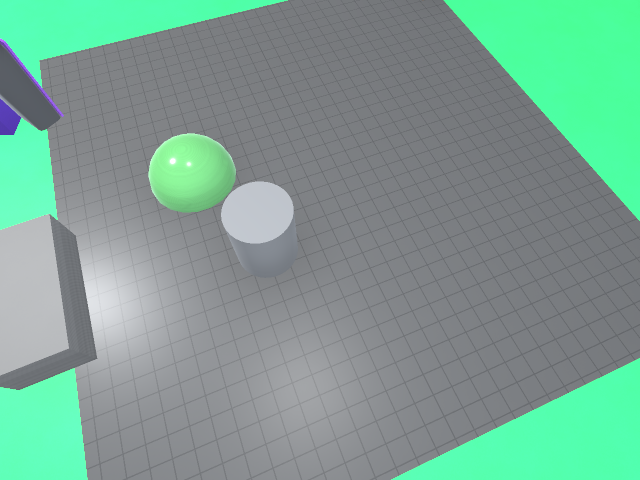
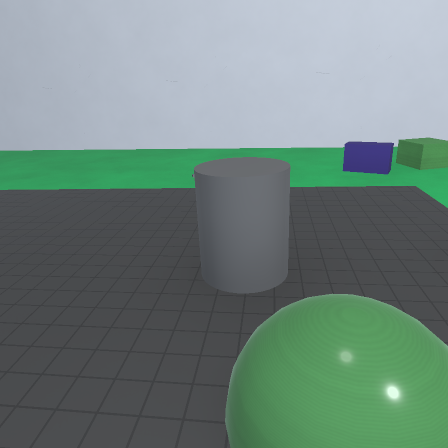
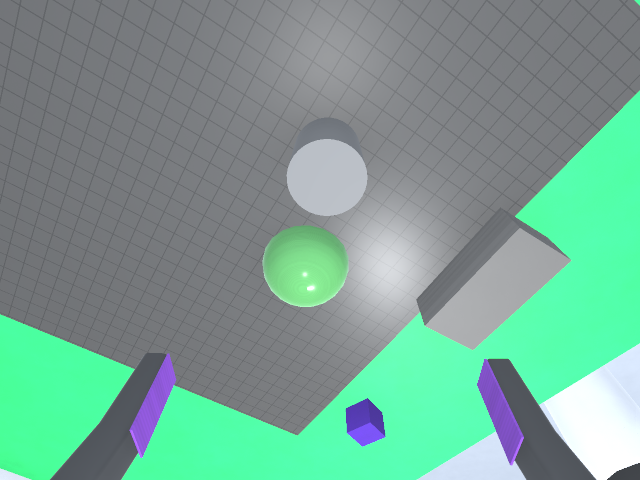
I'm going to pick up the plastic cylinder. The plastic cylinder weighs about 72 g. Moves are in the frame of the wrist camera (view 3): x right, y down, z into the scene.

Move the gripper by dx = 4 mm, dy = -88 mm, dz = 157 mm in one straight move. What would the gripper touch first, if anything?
The table
